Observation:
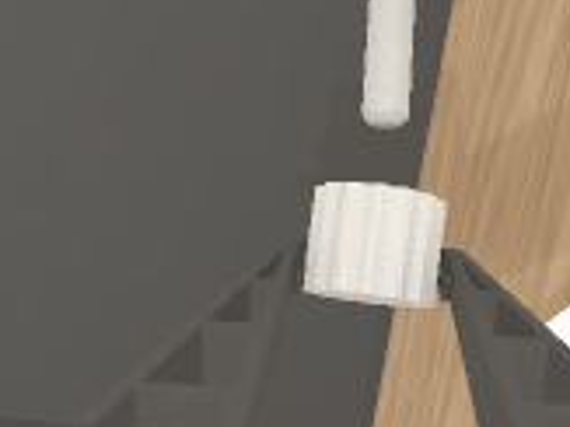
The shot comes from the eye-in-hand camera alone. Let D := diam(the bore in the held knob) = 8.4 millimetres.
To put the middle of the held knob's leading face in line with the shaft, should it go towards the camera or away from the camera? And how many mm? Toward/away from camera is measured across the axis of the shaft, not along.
Unclear from this view: somewhere between 13.0 mm towards and 3.0 mm towards. A closer look or another angle would help.
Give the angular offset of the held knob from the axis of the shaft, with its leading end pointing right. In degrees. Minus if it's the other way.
+4.3
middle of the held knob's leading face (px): (381, 196)
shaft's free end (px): (384, 124)
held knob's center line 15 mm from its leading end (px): (370, 279)
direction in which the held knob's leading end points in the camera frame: [0.12, -0.99, 0.11]
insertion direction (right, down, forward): [0.05, -0.99, 0.11]
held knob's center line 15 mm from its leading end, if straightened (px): (376, 280)
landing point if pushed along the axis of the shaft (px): (384, 133)
